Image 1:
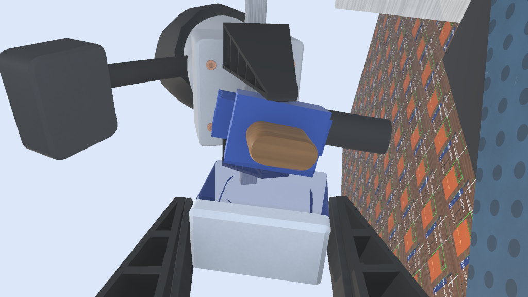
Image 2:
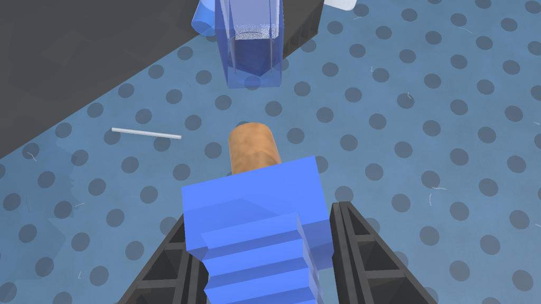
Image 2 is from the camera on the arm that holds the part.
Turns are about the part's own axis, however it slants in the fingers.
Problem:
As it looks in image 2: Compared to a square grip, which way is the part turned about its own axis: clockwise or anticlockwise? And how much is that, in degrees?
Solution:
10° anticlockwise
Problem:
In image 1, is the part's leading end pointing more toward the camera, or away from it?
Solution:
toward
